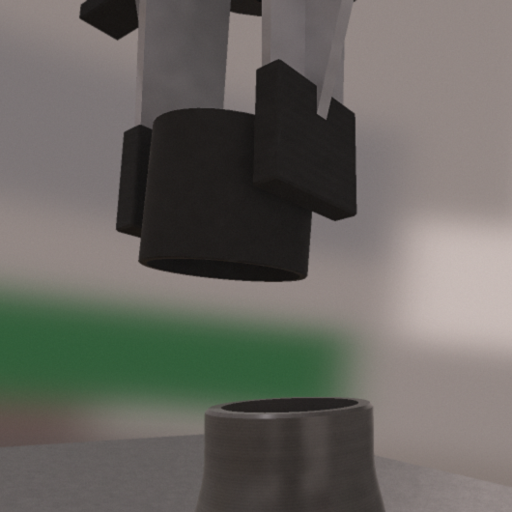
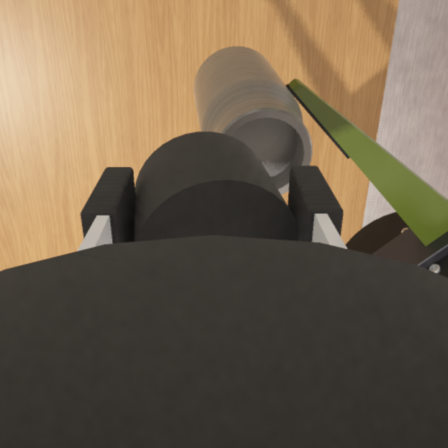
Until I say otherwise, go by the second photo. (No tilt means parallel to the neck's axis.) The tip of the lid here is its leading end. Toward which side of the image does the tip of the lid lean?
Left
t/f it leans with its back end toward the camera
true
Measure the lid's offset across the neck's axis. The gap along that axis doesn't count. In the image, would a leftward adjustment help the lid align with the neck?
No
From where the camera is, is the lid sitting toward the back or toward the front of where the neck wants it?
front
